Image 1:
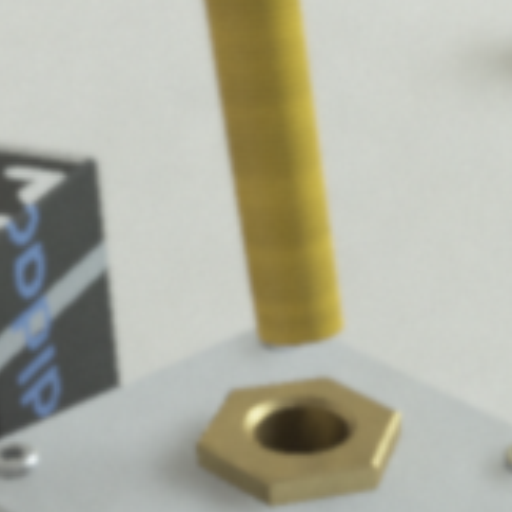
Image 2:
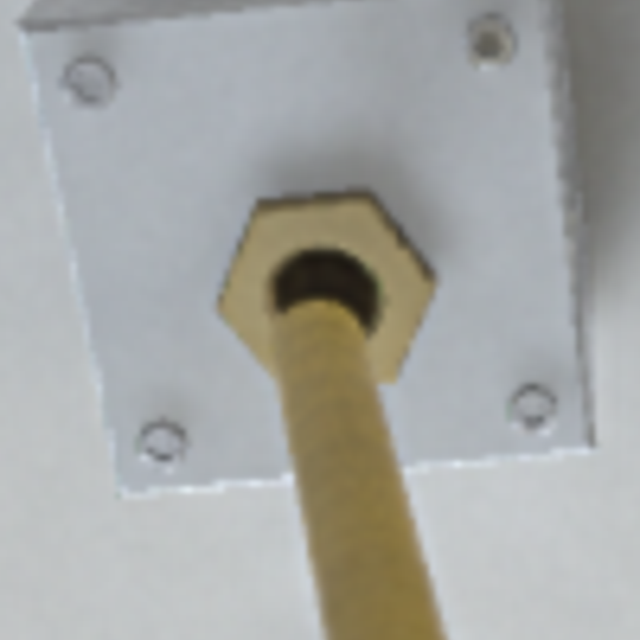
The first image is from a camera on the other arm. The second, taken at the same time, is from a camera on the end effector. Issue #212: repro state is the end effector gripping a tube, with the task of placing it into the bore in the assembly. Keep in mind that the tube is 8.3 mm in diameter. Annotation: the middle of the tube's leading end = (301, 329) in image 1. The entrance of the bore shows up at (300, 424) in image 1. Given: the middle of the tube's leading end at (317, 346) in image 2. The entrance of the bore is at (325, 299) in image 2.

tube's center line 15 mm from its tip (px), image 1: (278, 175)
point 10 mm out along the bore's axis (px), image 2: (315, 340)
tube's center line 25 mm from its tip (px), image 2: (344, 460)
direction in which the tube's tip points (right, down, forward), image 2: [-0.17, -0.50, 0.85]
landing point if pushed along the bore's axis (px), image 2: (327, 304)
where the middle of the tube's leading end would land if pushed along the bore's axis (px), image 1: (303, 422)
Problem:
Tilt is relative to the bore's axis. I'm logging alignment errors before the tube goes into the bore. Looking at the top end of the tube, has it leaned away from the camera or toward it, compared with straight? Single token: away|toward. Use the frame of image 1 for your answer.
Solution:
away
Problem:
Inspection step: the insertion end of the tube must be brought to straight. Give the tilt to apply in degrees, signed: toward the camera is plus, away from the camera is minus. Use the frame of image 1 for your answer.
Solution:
-8°
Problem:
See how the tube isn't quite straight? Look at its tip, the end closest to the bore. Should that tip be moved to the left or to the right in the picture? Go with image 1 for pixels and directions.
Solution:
Left
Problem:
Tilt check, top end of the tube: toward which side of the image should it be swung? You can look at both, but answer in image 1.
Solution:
Right
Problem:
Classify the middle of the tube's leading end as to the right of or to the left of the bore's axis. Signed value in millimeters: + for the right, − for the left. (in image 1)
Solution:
0
